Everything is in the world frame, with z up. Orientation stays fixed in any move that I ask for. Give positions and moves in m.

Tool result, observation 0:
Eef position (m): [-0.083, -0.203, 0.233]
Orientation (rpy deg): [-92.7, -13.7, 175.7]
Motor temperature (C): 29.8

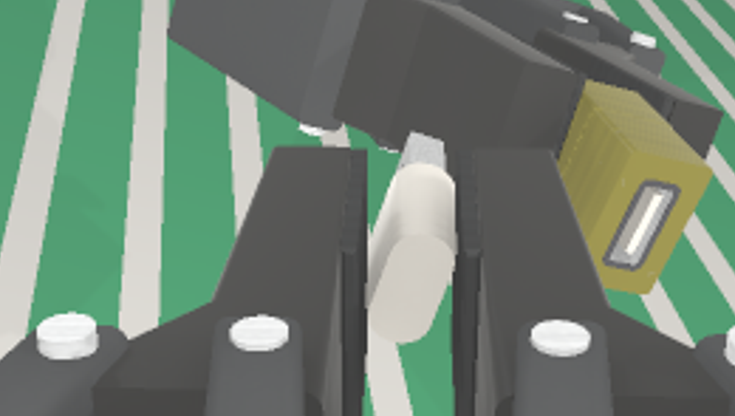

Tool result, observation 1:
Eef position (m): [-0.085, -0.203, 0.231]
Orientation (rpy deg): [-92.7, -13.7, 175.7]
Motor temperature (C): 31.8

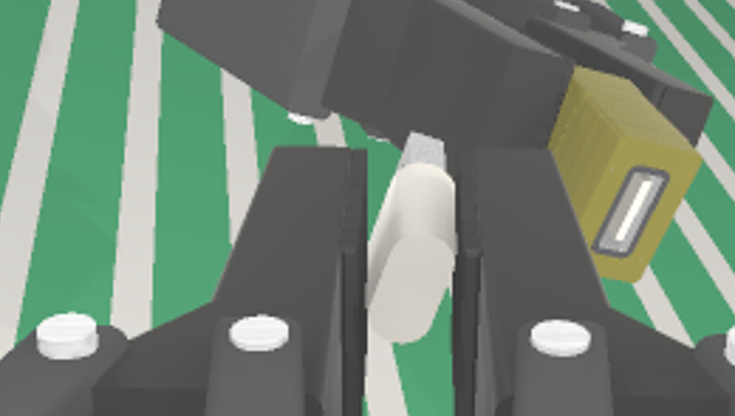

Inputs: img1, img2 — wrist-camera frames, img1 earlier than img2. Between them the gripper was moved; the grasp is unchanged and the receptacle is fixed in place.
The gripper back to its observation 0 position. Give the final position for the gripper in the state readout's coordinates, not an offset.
[-0.083, -0.203, 0.233]
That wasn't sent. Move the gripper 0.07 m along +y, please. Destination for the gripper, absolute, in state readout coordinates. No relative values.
[-0.085, -0.133, 0.231]
